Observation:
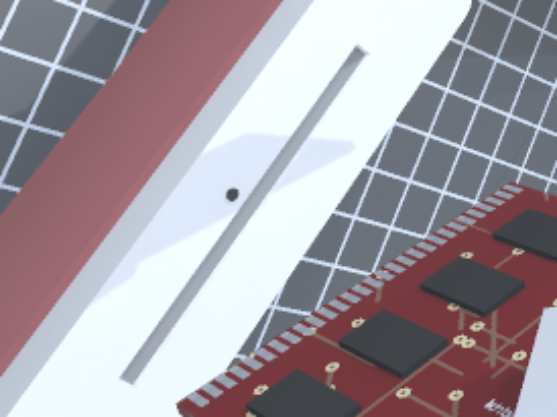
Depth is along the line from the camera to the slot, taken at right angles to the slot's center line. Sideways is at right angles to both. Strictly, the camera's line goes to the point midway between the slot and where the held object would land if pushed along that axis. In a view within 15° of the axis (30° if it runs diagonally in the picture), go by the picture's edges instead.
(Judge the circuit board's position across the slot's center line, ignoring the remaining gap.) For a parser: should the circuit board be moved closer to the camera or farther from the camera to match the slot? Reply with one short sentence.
It should be moved closer to the camera.

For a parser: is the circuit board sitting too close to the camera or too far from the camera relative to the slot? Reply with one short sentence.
It is too far from the camera.

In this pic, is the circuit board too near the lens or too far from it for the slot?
Too far

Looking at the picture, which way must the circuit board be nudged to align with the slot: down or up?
Up

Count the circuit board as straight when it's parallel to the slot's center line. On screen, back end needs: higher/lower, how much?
Lower, 4°

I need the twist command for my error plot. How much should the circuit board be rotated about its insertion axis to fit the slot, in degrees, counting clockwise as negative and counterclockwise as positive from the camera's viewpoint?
33°

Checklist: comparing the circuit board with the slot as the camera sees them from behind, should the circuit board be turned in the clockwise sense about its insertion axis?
No

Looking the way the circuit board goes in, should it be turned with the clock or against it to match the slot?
Against it
